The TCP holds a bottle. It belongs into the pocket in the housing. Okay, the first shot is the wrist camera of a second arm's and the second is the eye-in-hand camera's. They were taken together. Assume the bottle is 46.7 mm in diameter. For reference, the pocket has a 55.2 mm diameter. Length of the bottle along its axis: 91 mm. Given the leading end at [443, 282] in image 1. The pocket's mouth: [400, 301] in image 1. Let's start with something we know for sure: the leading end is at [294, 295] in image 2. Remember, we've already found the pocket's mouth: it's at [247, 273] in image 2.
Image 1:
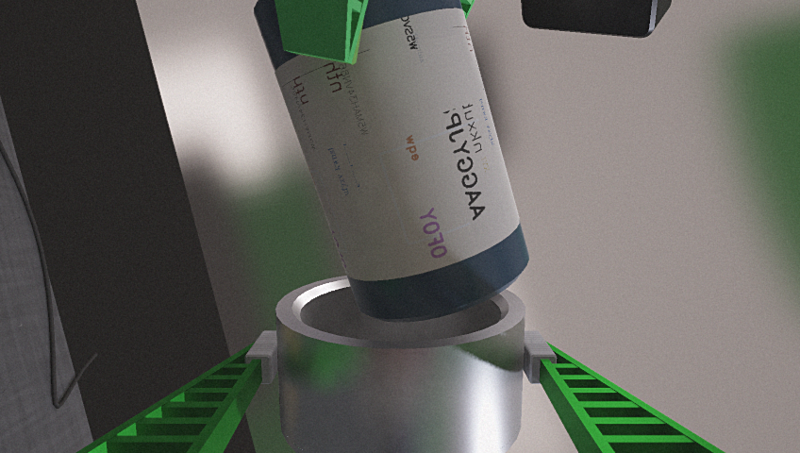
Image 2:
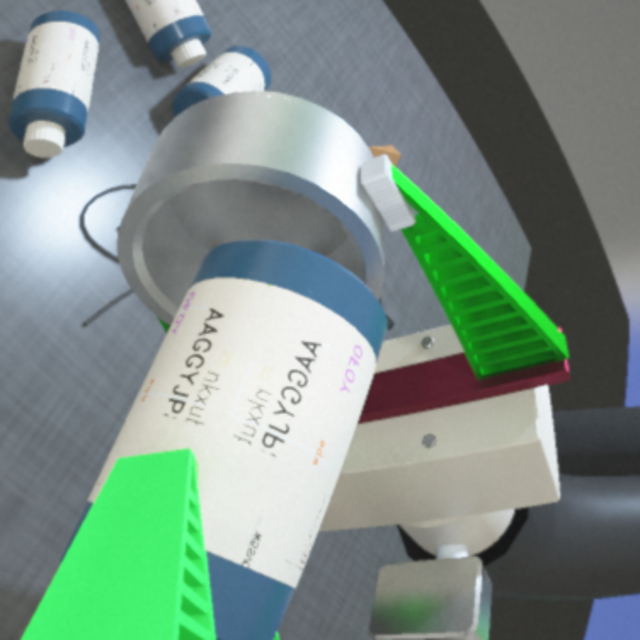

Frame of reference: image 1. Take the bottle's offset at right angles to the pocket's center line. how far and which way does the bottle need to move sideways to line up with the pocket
11.6 mm left

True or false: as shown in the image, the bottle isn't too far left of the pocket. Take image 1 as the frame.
True

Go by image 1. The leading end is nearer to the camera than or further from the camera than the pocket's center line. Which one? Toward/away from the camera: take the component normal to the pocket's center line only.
nearer

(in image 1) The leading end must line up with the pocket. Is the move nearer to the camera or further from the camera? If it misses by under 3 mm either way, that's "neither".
further

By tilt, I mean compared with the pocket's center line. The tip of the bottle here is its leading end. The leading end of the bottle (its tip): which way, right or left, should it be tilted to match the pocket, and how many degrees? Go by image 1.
Left, 17.2°

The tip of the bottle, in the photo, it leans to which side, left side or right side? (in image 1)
right

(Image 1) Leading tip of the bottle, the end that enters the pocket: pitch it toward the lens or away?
Toward the lens

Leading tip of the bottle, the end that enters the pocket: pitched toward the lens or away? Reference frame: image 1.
Away
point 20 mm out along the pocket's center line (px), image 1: [400, 230]
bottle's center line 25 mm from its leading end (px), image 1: [415, 194]
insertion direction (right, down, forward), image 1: [0.00, 0.99, 0.16]
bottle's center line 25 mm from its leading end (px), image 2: [257, 388]
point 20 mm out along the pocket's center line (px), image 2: [233, 336]
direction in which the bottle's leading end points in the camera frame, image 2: [0.39, -0.85, 0.36]
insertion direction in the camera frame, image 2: [0.21, -0.78, 0.60]
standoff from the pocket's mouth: 6.7 mm
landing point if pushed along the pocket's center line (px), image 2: [297, 274]
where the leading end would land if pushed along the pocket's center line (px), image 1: [443, 307]

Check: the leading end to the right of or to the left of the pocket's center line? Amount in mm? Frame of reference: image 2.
12.3 mm right

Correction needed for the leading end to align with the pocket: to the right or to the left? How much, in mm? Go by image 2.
12.3 mm left
